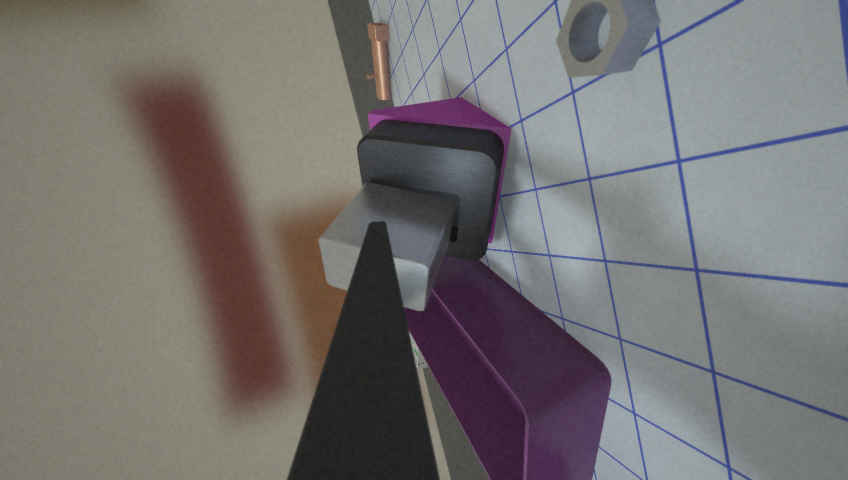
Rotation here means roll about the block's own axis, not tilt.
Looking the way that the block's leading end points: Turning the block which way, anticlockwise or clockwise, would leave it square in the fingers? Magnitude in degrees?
anticlockwise, 4°
